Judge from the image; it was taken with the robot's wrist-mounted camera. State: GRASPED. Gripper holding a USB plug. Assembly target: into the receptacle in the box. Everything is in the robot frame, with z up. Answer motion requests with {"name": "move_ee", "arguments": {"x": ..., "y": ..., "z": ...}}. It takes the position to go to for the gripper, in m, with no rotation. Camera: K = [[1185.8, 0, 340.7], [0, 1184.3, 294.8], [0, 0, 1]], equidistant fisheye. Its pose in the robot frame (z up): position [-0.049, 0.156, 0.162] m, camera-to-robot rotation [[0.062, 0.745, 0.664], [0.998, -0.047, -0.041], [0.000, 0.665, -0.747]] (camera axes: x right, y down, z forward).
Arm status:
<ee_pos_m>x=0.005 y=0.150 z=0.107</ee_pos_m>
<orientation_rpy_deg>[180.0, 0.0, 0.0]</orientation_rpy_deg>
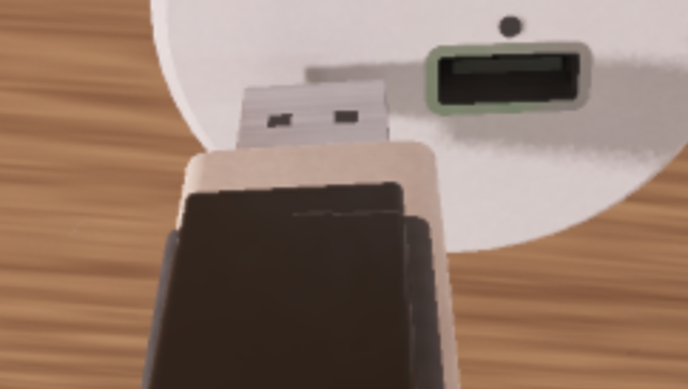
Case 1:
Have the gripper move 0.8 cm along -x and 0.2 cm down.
{"name": "move_ee", "arguments": {"x": -0.003, "y": 0.150, "z": 0.105}}
